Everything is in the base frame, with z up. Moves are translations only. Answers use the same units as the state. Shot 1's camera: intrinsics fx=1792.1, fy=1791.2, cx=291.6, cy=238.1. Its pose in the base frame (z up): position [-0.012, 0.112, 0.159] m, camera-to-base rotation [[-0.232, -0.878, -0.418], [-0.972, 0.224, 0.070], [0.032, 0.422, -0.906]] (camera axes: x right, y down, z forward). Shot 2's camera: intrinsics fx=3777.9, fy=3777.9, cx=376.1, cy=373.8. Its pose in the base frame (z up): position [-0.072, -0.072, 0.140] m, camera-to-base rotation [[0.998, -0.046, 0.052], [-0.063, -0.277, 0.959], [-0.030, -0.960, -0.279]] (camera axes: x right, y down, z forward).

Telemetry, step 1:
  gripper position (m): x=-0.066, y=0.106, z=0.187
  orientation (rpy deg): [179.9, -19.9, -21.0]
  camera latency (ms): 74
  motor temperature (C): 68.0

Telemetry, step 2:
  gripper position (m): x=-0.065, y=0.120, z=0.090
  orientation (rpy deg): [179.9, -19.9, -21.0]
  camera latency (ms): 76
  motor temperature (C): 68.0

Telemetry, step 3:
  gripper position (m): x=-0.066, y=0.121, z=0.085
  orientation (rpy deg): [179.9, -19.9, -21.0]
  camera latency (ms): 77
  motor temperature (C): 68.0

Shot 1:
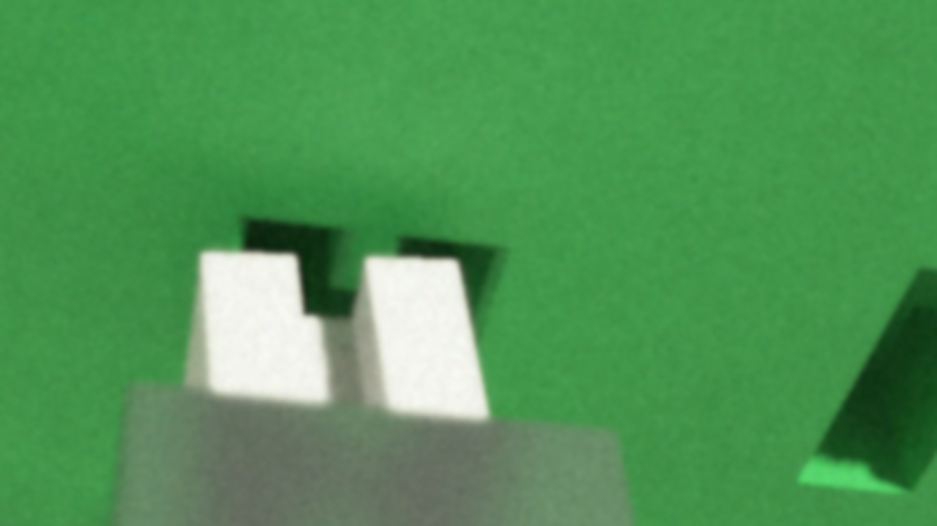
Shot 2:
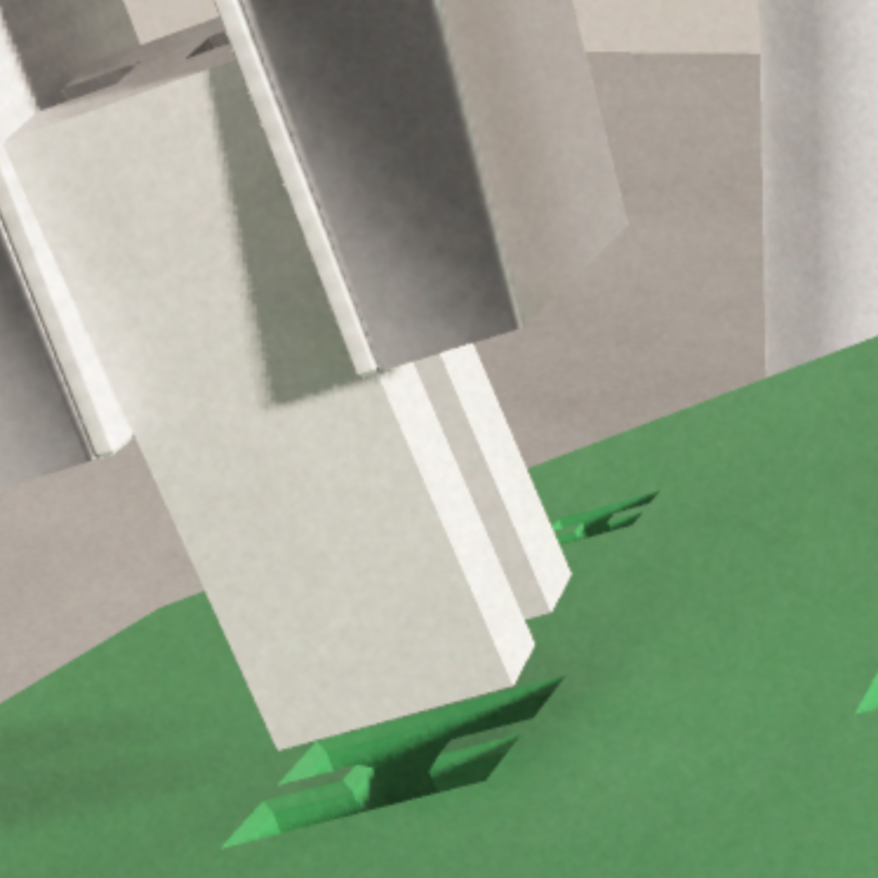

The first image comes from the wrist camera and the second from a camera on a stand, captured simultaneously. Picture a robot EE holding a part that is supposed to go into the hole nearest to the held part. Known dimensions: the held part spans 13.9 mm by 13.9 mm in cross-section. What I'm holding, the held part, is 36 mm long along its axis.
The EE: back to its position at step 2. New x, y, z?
x=-0.065, y=0.120, z=0.090

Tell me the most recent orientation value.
[179.9, -19.9, -21.0]

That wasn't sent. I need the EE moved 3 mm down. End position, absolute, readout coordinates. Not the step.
x=-0.066, y=0.121, z=0.082

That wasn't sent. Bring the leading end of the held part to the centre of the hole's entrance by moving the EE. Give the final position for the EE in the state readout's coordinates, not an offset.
x=-0.068, y=0.119, z=0.080
